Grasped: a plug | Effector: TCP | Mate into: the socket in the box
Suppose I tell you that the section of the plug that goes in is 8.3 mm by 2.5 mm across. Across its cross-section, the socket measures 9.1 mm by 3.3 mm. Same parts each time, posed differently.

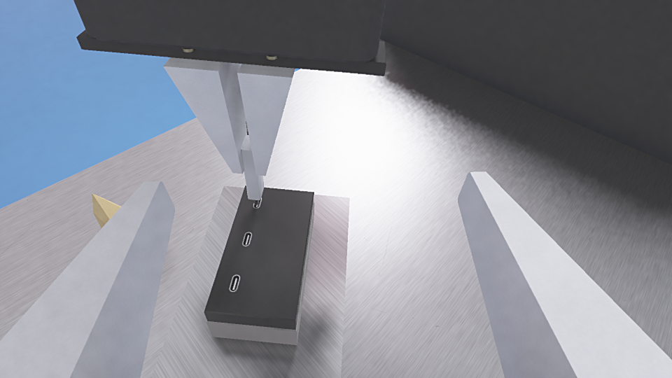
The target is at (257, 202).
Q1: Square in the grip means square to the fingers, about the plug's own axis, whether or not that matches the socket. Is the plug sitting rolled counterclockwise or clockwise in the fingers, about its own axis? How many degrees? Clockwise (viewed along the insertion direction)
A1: 0 deg
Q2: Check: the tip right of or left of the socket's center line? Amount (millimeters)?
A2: 0 mm
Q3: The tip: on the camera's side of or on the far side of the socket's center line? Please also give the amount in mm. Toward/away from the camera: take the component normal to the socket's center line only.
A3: 0 mm
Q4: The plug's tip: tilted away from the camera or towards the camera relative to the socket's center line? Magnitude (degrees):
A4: 0 deg

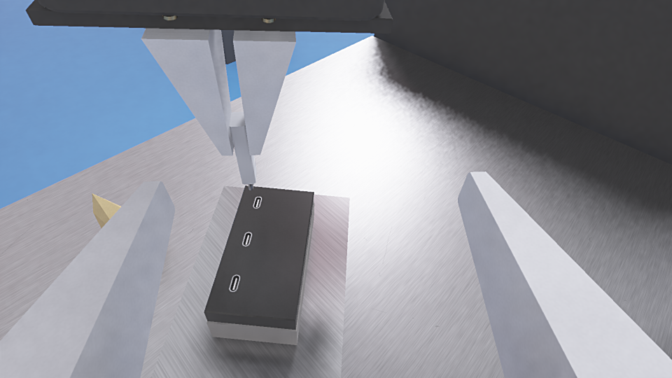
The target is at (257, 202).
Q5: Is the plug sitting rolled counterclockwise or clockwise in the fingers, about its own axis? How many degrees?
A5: 0 deg
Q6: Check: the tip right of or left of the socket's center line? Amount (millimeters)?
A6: left, 2 mm
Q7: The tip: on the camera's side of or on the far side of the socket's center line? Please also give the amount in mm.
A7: camera's side, 5 mm
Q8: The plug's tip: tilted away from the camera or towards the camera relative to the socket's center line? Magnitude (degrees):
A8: towards, 2 deg

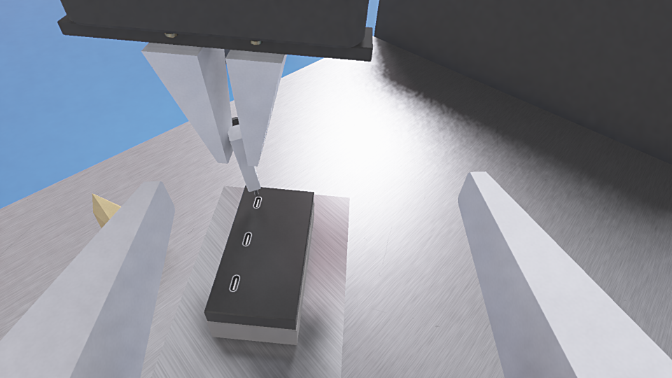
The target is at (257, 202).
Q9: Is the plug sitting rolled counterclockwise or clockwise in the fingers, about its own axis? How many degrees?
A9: counterclockwise, 22 deg
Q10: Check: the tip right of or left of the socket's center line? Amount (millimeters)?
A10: 0 mm
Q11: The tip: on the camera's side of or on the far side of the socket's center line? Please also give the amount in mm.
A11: far side, 2 mm

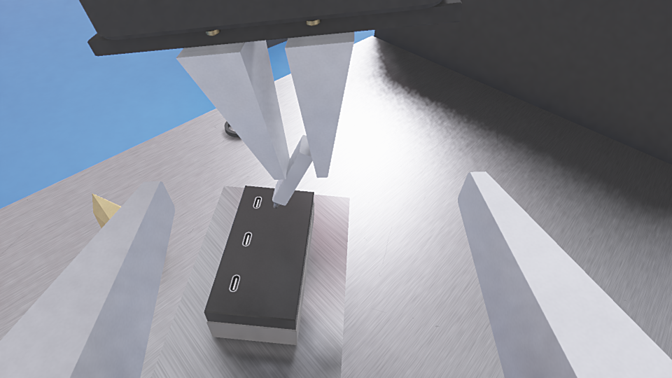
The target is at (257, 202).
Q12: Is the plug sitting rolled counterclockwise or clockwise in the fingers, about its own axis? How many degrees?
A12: clockwise, 1 deg
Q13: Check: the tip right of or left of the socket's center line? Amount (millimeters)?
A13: right, 11 mm
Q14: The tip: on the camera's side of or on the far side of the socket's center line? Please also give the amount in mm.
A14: camera's side, 24 mm
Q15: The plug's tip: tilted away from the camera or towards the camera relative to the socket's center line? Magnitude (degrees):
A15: away, 8 deg
